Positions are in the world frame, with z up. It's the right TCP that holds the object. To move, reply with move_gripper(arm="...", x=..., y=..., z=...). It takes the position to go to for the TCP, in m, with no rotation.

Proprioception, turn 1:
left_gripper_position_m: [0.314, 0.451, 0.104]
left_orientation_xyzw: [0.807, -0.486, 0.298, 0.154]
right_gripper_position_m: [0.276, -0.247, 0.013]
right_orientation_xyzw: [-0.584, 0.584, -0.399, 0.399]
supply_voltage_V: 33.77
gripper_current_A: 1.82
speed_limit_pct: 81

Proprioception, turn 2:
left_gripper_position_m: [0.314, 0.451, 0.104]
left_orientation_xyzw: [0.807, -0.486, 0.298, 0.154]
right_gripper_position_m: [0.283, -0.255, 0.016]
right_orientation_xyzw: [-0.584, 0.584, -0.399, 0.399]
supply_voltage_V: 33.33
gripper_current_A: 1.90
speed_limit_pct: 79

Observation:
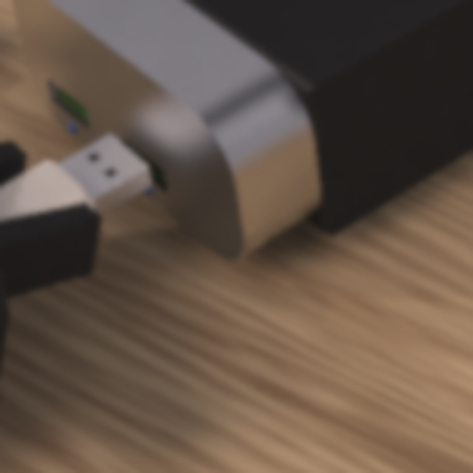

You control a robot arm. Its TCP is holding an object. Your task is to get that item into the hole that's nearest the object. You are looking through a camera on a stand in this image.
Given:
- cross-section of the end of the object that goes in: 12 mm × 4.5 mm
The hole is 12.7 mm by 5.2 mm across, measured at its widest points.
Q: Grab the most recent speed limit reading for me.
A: 79%
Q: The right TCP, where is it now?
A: [0.283, -0.255, 0.016]
